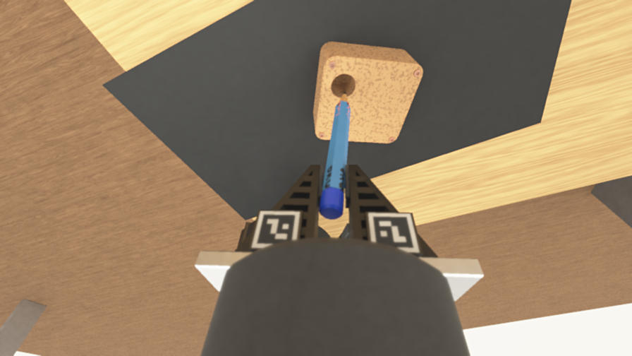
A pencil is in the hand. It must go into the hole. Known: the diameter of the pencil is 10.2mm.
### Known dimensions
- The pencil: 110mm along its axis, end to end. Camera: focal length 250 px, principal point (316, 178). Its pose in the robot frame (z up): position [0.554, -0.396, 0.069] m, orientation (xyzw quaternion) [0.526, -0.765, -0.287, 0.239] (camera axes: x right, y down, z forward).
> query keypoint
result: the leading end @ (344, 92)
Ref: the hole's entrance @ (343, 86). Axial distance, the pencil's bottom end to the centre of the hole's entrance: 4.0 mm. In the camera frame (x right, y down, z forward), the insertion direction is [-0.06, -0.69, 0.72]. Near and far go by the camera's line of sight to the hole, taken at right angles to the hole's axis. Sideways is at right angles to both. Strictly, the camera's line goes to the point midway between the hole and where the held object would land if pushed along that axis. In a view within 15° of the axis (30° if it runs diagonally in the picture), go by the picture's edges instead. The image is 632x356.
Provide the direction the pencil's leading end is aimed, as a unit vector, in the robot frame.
[-0.04, -0.19, -0.98]
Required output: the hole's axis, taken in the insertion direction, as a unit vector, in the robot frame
[0.00, 0.00, -1.00]
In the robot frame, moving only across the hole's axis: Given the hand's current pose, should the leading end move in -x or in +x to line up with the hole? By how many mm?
+x, 2.6 mm
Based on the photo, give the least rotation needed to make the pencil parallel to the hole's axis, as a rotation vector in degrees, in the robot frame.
[11, -3, 0]
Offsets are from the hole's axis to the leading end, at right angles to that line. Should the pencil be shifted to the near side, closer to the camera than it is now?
Yes
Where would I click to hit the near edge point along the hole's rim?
(339, 75)
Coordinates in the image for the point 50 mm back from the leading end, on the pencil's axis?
(340, 131)
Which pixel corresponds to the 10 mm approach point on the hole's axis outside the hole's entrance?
(345, 92)
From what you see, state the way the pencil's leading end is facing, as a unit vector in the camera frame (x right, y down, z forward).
[0.14, -0.70, 0.70]
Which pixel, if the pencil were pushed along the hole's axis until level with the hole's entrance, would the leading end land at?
(344, 89)
